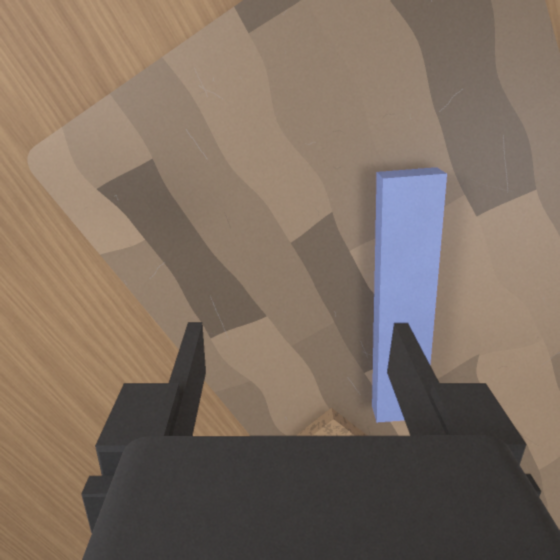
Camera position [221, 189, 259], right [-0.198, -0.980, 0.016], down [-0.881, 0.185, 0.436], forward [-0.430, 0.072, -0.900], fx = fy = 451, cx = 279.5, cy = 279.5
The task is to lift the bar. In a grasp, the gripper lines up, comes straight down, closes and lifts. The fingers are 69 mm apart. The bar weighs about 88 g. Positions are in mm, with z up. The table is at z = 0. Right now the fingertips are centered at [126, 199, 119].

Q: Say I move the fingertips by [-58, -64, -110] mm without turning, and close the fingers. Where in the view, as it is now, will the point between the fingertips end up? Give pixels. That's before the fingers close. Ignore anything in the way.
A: [403, 306]

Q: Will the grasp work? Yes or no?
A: Yes

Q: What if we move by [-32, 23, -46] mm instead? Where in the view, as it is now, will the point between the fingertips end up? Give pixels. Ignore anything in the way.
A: [259, 354]

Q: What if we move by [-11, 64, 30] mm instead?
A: [118, 458]
